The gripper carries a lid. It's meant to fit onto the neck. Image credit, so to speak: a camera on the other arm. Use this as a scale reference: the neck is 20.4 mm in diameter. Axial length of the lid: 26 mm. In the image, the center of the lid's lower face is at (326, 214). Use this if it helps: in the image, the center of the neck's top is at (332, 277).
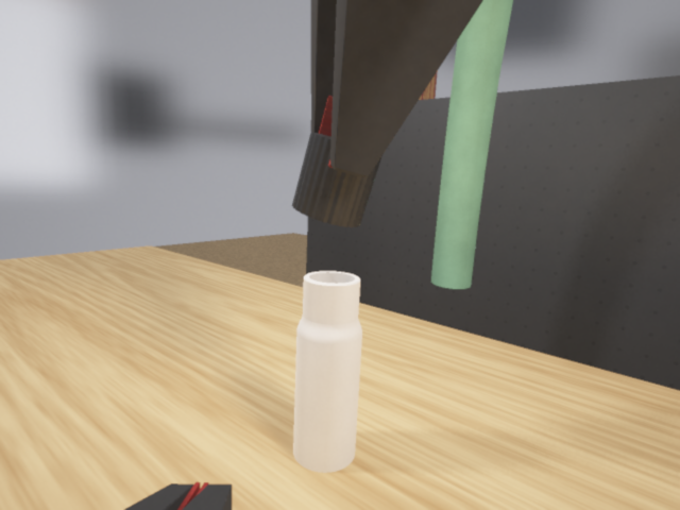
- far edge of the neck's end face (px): (332, 271)
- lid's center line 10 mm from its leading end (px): (334, 188)
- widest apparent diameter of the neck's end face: 54 px
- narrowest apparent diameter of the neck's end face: 13 px
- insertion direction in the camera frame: [-0.05, 0.98, 0.18]
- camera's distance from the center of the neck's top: 14.5 cm
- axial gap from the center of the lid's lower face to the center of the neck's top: 22.1 mm
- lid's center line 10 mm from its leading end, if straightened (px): (327, 186)
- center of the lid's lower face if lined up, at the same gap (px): (334, 216)
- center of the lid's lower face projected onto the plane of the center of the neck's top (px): (324, 273)
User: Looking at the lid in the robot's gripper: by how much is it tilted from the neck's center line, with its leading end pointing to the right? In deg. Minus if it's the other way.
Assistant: -13
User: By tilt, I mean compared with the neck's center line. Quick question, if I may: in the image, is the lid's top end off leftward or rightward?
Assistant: It is off 13° rightward.
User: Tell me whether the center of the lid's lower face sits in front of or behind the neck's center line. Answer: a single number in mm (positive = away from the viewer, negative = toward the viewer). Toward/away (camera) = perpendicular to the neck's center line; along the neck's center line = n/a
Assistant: 6.3
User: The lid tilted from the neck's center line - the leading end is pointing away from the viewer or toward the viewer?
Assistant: away
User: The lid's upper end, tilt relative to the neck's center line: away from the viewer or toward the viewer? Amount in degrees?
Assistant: toward, 8 degrees
